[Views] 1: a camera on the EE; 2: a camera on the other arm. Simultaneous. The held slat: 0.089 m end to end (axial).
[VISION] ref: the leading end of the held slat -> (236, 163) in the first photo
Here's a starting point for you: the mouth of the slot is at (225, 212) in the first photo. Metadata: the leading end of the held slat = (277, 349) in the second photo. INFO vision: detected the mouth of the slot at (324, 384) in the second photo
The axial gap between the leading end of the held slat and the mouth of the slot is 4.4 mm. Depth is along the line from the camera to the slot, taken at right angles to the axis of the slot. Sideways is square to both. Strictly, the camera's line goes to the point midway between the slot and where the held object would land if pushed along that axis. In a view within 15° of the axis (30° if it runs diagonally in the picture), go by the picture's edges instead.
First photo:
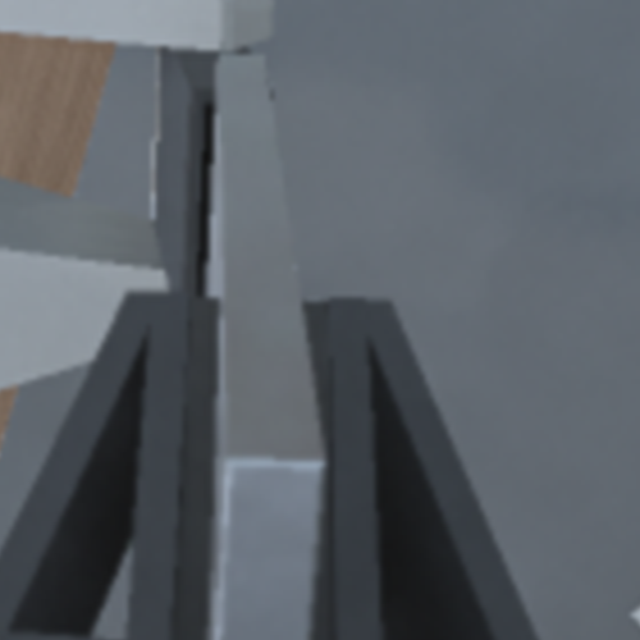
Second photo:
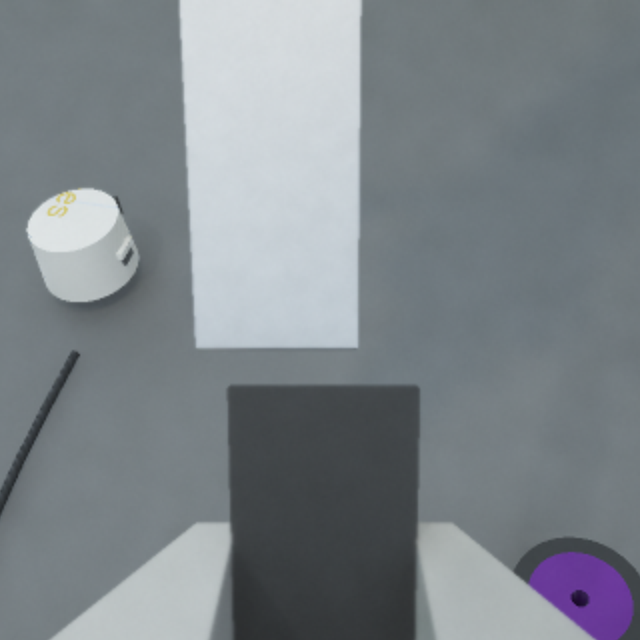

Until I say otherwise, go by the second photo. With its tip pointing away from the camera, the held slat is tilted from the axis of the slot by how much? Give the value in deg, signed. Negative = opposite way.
+5
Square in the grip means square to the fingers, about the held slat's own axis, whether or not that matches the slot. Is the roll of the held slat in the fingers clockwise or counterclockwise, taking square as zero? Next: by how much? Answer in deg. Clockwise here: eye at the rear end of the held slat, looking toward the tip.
0°
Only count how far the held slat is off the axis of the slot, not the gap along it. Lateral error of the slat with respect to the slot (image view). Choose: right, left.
Left
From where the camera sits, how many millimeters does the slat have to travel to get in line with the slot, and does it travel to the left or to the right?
5.7 mm, to the right
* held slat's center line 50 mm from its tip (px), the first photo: (246, 358)
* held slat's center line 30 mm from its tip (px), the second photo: (272, 80)
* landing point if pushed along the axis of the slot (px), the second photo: (278, 384)
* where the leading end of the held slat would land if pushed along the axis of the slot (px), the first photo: (230, 151)
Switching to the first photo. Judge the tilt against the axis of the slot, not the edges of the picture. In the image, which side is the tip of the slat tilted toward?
Right
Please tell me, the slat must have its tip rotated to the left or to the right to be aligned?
To the left.
